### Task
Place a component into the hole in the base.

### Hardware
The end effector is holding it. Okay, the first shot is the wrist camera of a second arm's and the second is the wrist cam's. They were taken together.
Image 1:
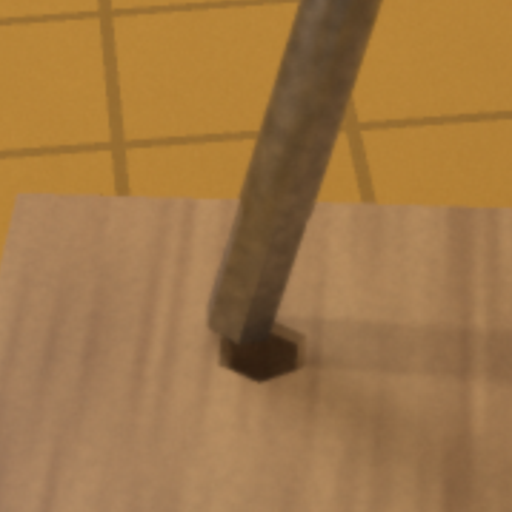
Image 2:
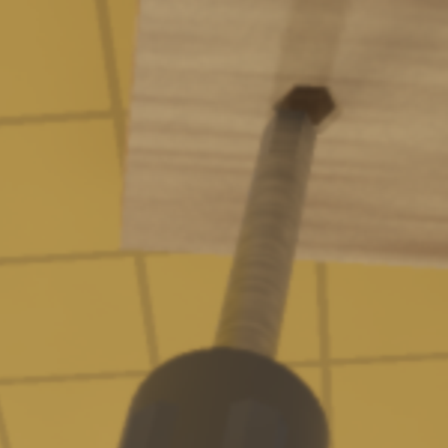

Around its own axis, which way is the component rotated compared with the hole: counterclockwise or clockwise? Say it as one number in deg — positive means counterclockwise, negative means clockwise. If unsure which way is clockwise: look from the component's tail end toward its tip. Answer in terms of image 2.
5

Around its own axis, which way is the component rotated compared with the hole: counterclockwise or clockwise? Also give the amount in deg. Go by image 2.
5° counterclockwise

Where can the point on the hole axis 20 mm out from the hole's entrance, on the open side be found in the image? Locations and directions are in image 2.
[317, 266]

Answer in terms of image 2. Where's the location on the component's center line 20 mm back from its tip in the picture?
[269, 231]

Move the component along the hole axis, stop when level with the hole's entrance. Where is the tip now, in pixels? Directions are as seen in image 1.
[236, 335]

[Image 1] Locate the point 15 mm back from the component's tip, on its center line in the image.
[295, 141]

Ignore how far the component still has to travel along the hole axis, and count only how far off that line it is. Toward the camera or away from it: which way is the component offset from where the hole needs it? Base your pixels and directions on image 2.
Away

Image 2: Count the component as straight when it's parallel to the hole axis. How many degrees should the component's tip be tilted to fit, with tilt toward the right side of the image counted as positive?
-6°

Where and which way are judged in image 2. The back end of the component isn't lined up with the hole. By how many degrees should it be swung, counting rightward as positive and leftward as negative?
+6°

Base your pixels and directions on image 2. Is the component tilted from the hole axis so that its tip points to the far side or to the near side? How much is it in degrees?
17° to the far side

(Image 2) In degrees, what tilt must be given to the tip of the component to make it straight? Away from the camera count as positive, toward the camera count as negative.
-17°

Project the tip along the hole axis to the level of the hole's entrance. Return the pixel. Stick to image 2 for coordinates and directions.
[290, 124]

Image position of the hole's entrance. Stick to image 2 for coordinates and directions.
[308, 109]

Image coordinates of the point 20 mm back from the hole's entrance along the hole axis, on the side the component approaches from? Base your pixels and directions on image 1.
[257, 114]

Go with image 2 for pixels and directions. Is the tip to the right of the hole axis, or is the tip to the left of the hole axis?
left

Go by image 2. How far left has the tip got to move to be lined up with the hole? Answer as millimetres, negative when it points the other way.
-2

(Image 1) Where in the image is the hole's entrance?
[262, 350]

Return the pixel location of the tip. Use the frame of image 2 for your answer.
[290, 129]

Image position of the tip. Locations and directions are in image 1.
[236, 326]

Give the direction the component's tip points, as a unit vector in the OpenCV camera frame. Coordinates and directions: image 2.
[0.14, -0.58, 0.80]

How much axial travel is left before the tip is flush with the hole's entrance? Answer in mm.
1 mm

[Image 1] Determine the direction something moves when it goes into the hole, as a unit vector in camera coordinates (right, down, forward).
[0.07, 0.78, 0.63]

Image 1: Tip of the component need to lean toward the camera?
No

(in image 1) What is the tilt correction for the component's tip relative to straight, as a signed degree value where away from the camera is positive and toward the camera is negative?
+8°
